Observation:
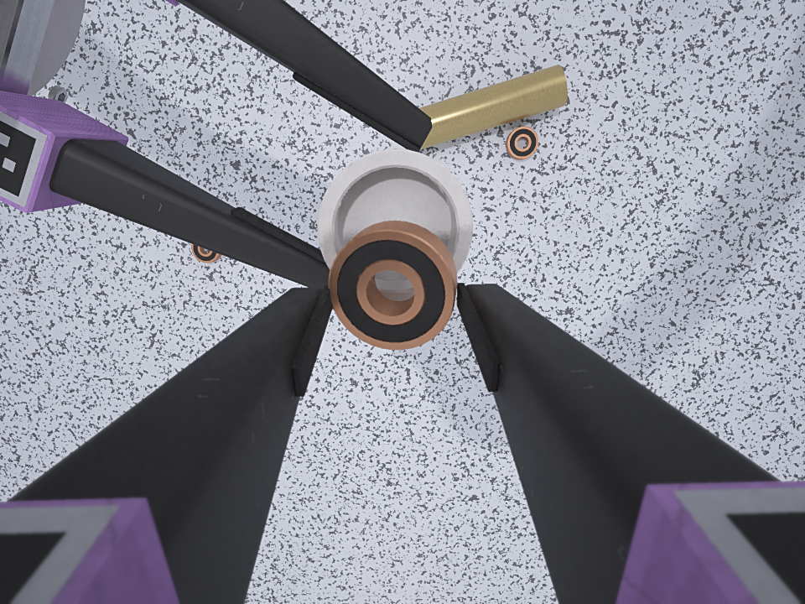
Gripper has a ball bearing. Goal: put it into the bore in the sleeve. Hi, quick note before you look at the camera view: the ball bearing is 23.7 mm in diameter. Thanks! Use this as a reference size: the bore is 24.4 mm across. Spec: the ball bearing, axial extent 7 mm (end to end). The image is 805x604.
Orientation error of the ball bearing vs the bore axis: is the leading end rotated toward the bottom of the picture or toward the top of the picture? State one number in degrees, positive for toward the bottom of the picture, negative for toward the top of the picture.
-4.5
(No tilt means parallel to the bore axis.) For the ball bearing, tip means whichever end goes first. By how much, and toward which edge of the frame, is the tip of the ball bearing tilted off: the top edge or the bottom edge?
4.5° toward the top edge
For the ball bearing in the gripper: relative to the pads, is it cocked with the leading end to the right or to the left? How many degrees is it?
right, 10.9°
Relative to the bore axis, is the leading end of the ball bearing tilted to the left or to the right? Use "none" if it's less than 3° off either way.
right
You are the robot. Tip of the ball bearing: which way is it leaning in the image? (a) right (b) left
a
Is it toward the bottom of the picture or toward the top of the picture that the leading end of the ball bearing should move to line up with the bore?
up
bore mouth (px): (396, 232)
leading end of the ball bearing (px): (397, 280)
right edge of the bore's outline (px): (457, 231)
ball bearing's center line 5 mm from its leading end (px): (392, 289)
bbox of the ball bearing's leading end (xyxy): [339, 220, 457, 333]
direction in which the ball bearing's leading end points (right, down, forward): [0.17, -0.39, 0.90]
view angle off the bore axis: 9.5°
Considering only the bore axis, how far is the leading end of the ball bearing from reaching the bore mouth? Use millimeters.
Can't tell exactly when looking along the axis: probably 0 to 10 mm. A look from the side would settle it.
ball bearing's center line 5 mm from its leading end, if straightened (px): (398, 287)
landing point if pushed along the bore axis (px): (396, 275)
